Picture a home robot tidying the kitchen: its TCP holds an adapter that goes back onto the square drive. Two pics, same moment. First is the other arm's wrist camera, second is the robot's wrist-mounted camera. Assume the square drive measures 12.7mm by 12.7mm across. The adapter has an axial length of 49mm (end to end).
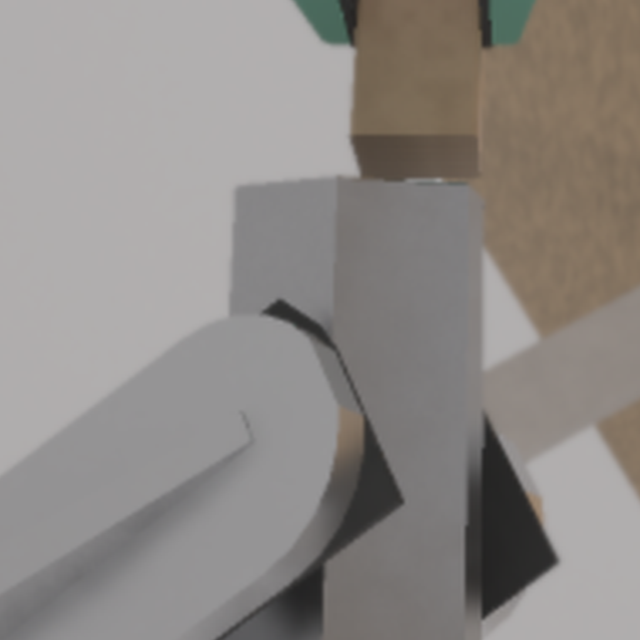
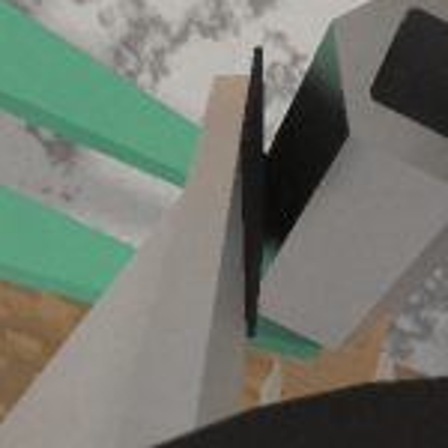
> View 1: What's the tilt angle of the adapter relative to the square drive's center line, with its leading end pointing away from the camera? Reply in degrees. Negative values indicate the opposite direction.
-13

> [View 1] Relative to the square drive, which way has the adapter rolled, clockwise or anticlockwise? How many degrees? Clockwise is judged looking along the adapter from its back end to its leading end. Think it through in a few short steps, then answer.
Across its leading end, its midline runs from (253, 192) to (476, 190)
Matched to the square drive, that would run from (250, 191) to (477, 191)
So it's rolled about 5° anticlockwise
Answer: 5 degrees anticlockwise

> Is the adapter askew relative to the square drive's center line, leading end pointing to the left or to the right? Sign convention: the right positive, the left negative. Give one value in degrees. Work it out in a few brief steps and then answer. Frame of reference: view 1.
Leading end at (364, 191)
30 mm back along its center line: (355, 511)
If it were straight, that would be at (346, 509)
The difference has a component of 8.4 px to the right
At about 10.95 px/mm, that's 8.4 / 10.95 = 0.8 mm
Its back end leans asin(0.8 / 30) = 2° that way, so its leading end points to the left
Answer: -2

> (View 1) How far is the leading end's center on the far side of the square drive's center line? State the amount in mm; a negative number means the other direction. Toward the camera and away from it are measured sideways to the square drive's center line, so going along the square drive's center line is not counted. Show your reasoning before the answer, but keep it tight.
View 1: leading end at (364, 191), square drive at (417, 157)
View 2: leading end at (321, 258), square drive at (349, 252)
Let g be the gap along the axis, d the offset away from view 1's camera, and s the offset to the right in view 1
s ≈ -5.1 mm
In view 1 it looks 3.5 mm out along the axis: 0.94 g + 0.35 d + 0.01 s = 3.5
In view 2 it looks -3.6 mm across the axis (right is positive): 0.92 d + 0.39 s = -3.6
Solving: g = 4.4 mm, d = -1.8 mm
Answer: -1.8

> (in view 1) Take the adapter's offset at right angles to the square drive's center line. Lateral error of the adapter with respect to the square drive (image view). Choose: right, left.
Left

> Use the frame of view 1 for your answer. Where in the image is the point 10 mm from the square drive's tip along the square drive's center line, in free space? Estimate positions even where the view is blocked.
(413, 252)

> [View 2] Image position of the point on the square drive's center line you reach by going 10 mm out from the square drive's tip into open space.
(355, 216)

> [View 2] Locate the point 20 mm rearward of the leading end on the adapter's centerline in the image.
(364, 196)

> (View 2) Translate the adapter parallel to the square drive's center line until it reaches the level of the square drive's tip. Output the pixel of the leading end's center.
(319, 274)

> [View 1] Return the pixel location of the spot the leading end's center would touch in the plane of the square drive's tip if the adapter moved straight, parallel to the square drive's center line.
(366, 149)

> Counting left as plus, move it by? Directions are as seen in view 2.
-3.7 mm

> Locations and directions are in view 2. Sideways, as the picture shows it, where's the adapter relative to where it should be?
Too far left
